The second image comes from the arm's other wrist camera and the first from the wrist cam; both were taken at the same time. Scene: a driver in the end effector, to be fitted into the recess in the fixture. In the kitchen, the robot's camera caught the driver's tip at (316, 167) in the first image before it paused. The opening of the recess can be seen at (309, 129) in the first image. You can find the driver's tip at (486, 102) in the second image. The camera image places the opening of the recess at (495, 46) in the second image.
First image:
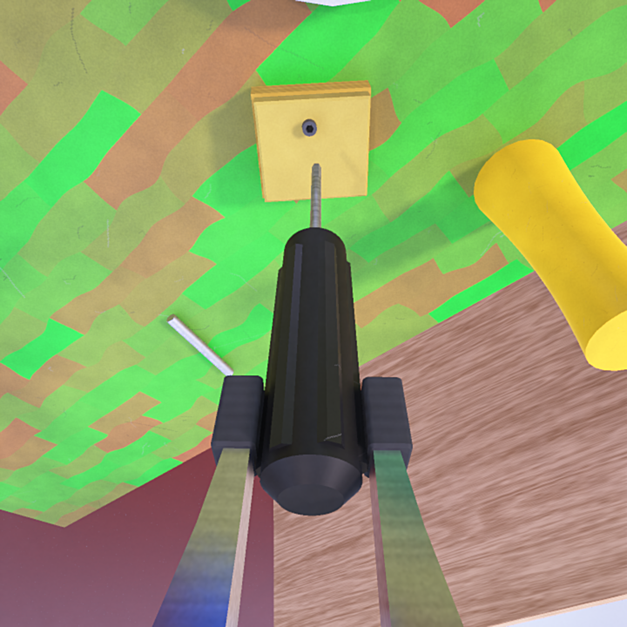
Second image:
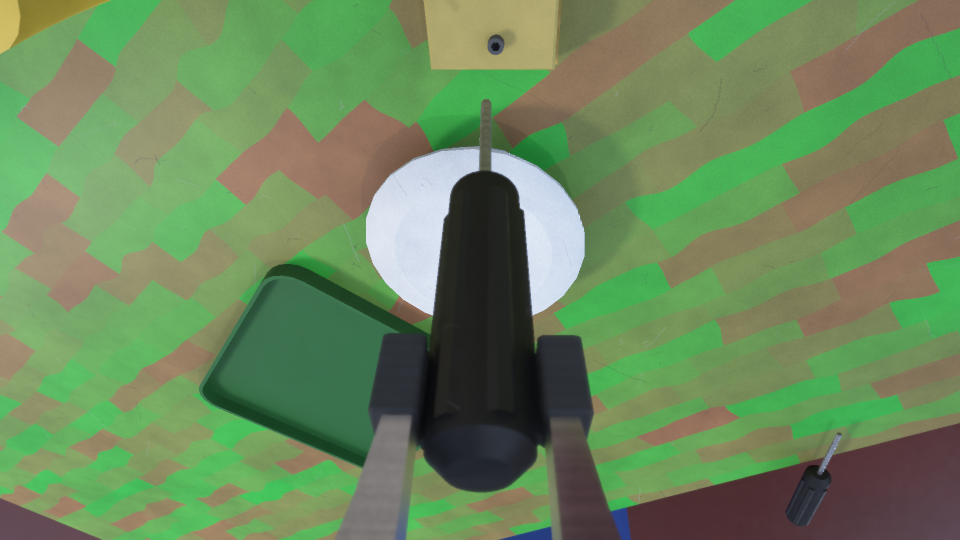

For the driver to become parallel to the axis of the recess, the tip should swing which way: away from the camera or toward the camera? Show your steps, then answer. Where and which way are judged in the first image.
If it were straight, the driver would be seen about 22° from end-on
It's seen about 24° from end-on
Its rear end leans 24 - 22 = 2° away from the camera, so its tip points toward the camera
=> away
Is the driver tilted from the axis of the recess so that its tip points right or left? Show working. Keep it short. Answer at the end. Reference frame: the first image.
Tip at (316, 167)
50 mm back along its center line: (315, 248)
If it were straight, that would be at (329, 240)
The difference has a component of 15.4 px left
At about 3.81 px/mm, that's 15.4 / 3.81 = 4.0 mm
Its rear end leans asin(4.0 / 50) = 5° that way, so its tip points right
=> right
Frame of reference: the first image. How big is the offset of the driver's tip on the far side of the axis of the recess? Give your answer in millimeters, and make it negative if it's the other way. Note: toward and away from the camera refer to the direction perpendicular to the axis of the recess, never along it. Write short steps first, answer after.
The first image: tip at (316, 167), recess at (309, 129)
The second image: tip at (486, 102), recess at (495, 46)
Let g be the gap along the axis, d the offset away from the first image's camera, and s the offset to the right in the first image
s ≈ 0.1 mm
In the first image it looks 12.4 mm out along the axis: 0.3 g + 0.95 d = 12.4
In the second image it looks 16.2 mm out along the axis: 0.37 g - 0.88 d + 0.3 s = 16.2
Solving: g = 42.7 mm, d = -0.4 mm
=> -0.4
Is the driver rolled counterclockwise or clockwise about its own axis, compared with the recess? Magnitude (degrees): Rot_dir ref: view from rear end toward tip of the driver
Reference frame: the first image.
clockwise, 2°
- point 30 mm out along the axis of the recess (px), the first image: (314, 155)
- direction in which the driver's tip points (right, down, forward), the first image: [0.01, -0.67, 0.74]
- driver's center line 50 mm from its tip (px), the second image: (484, 194)
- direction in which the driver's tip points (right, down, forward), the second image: [0.01, -0.67, 0.74]
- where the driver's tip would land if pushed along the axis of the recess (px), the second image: (495, 48)
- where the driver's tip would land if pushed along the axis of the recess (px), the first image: (309, 127)
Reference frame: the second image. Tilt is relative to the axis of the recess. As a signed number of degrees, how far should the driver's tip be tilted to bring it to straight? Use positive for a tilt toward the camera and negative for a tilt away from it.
+3°
